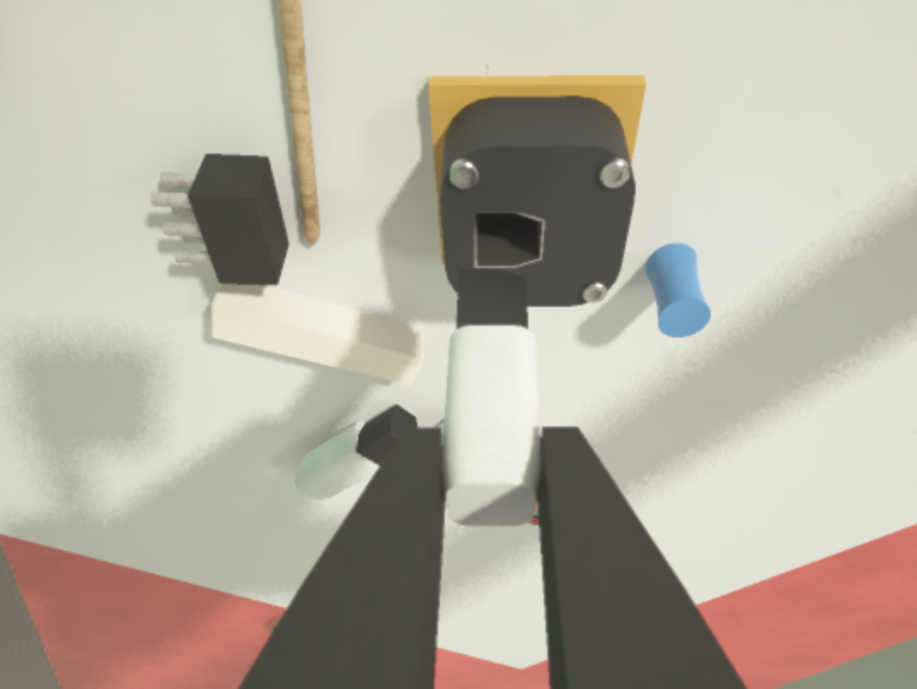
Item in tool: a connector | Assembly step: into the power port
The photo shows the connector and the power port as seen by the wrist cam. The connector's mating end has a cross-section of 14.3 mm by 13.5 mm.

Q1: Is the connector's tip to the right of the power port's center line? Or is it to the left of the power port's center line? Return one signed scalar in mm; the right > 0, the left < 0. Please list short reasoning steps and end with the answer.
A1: Tip at (492, 294), power port at (508, 240)
Gap along the axis ≈ 15.4 mm
Pushed straight in, it lands at (492, 249)
Its miss has a component of 16.1 px to the left
Scale that way ≈ 4.36 px/mm
Offset = 16.1 / 4.36 = 3.7 mm
=> -3.7

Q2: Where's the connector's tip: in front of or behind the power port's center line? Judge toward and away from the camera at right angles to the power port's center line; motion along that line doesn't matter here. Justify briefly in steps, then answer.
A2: Tip at (492, 294), power port at (508, 240)
Gap along the axis ≈ 15.4 mm
Pushed straight in, it lands at (492, 249)
Its miss has a component of 8.1 px away from the viewer
Scale that way ≈ 3.7 px/mm
Offset = 8.1 / 3.7 = 2.2 mm
=> behind
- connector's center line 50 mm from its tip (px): (491, 487)
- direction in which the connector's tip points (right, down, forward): [0.01, -0.83, 0.56]
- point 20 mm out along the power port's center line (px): (510, 300)
